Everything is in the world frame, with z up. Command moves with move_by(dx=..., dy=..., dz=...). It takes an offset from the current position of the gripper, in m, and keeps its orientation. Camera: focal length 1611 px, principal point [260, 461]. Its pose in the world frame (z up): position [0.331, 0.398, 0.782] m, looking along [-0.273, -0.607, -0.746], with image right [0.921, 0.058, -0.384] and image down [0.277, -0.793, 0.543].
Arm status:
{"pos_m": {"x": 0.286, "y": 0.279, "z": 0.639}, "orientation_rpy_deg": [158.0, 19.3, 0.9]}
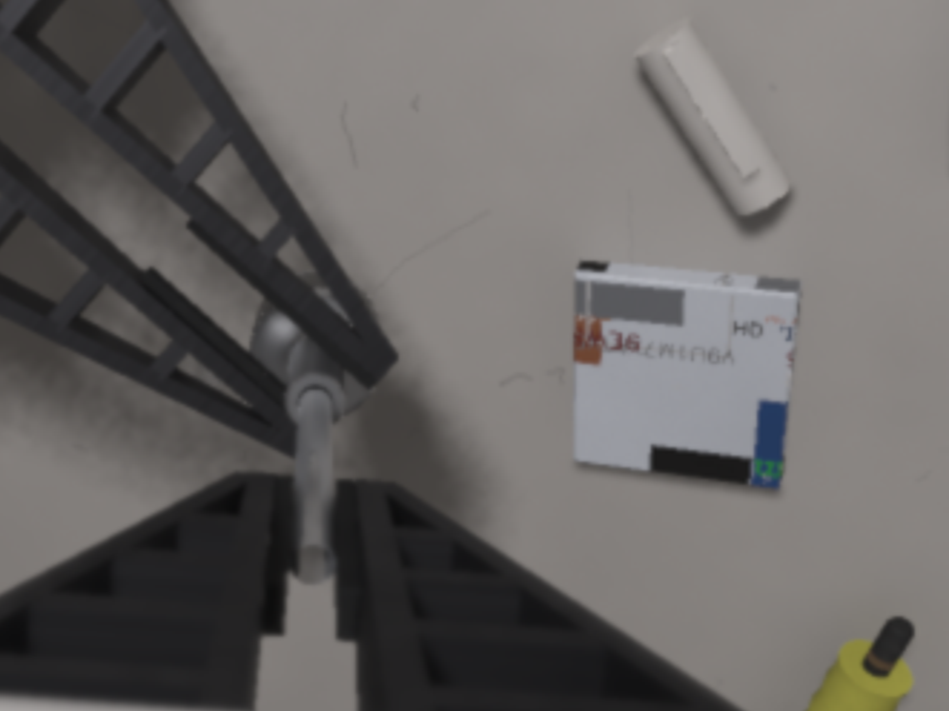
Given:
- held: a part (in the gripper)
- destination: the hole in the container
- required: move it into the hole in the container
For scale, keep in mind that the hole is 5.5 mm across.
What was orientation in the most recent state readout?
[158.0, 19.3, 0.9]
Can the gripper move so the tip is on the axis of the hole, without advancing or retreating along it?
move_by(dx=0.000, dy=0.000, dz=0.000)
